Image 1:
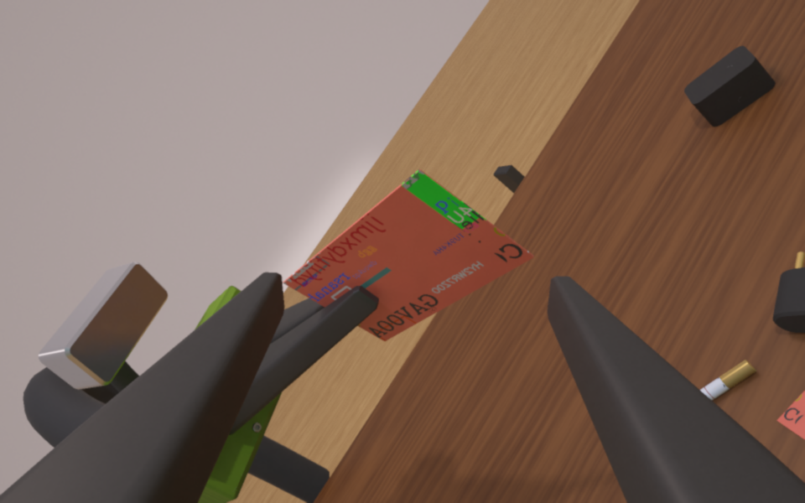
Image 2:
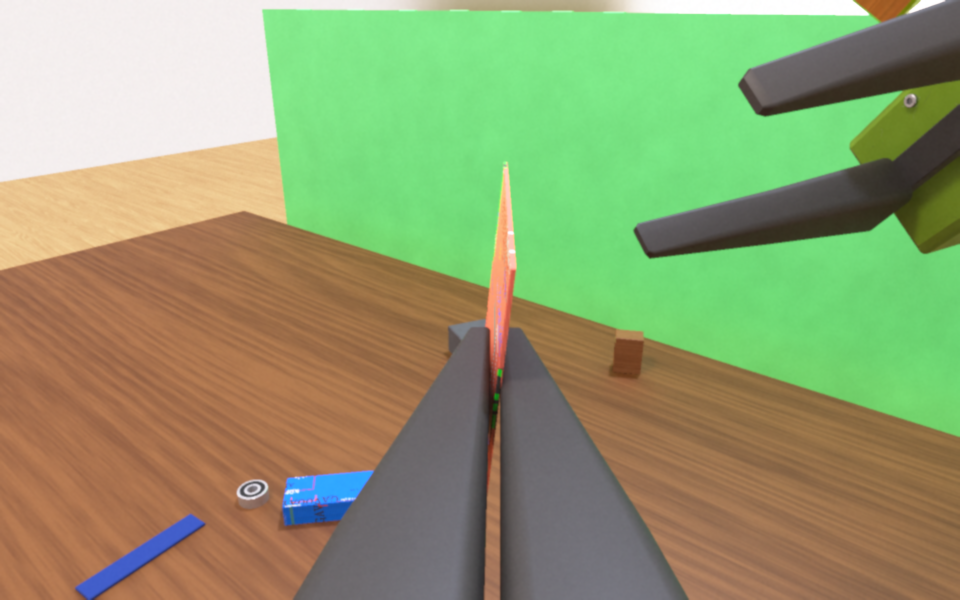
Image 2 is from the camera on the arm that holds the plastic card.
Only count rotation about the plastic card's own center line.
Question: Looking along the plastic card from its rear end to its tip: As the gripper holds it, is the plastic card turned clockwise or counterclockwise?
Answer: clockwise
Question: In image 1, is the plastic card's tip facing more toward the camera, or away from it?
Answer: toward
